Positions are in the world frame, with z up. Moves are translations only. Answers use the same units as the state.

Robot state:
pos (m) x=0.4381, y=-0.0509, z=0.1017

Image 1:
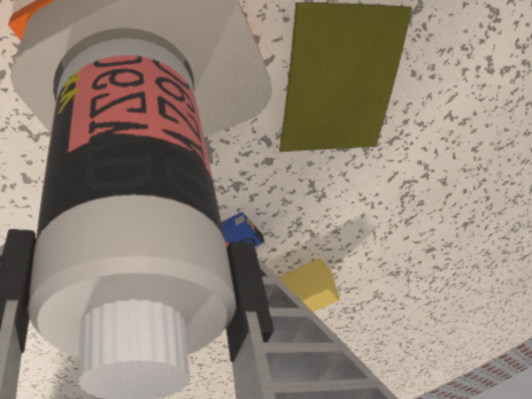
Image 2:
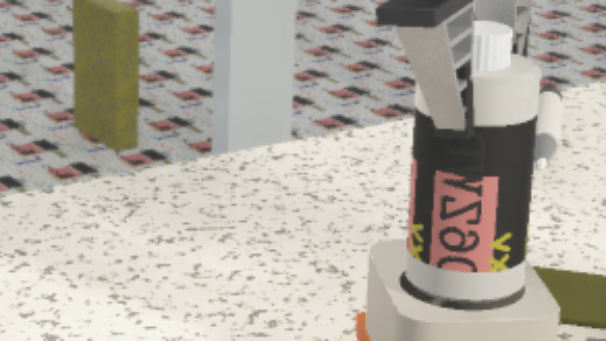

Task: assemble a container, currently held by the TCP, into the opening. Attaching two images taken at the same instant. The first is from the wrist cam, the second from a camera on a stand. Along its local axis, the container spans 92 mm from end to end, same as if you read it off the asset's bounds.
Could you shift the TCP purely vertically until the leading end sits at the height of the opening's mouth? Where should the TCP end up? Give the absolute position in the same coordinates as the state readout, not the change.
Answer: x=0.4381, y=-0.0509, z=0.1005

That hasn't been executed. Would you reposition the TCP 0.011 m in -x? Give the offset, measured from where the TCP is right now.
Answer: x=-0.0110, y=0.0000, z=0.0000
